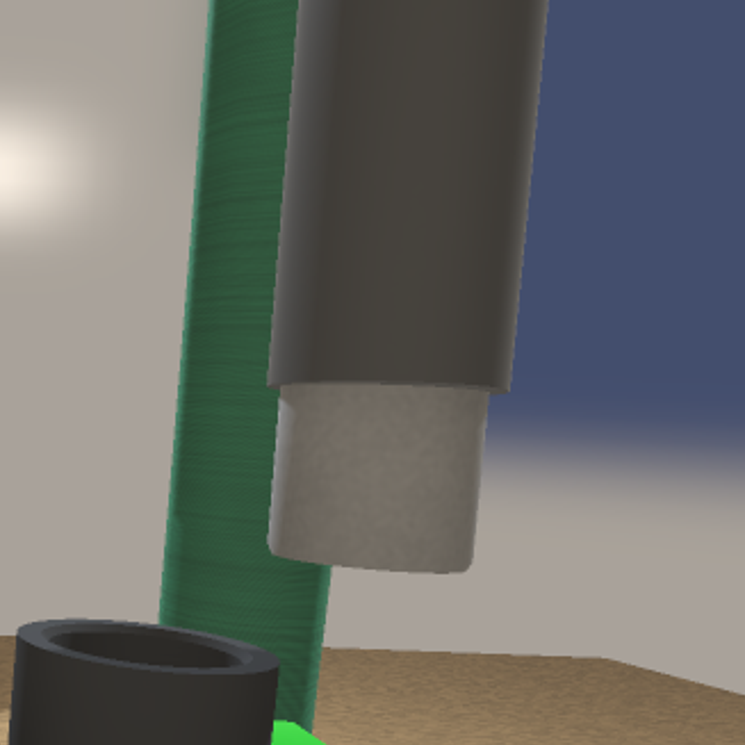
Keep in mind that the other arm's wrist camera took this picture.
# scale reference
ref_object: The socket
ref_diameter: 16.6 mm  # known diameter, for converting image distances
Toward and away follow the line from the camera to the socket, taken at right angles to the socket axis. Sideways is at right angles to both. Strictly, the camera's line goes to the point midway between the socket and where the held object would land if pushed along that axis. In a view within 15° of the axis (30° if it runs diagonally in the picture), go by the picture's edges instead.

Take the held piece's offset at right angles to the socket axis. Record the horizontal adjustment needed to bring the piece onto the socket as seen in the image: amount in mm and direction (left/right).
17 mm left
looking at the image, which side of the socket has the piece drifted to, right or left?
right
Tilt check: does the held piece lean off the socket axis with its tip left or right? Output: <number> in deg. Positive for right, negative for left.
0.9
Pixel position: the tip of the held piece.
(365, 560)
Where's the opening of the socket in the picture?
(144, 643)
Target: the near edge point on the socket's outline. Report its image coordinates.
(133, 661)
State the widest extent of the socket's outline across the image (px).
197 px
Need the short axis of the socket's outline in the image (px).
34 px
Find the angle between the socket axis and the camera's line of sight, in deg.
79.6°
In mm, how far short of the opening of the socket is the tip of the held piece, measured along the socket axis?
9 mm
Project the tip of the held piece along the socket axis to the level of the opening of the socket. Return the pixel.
(354, 660)
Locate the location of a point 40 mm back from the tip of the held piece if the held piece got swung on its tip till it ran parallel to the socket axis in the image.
(417, 84)
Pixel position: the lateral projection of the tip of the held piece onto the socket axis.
(153, 545)
